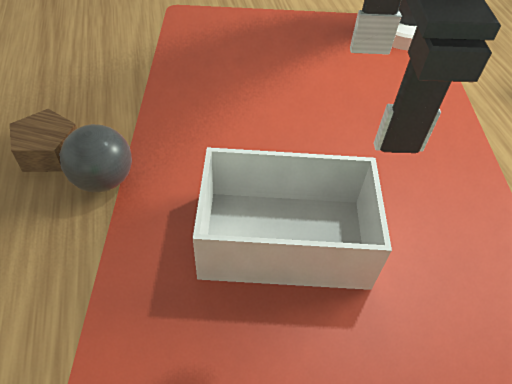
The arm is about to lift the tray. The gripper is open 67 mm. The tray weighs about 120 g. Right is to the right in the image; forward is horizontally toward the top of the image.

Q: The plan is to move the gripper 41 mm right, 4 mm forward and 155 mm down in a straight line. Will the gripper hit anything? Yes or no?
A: Yes
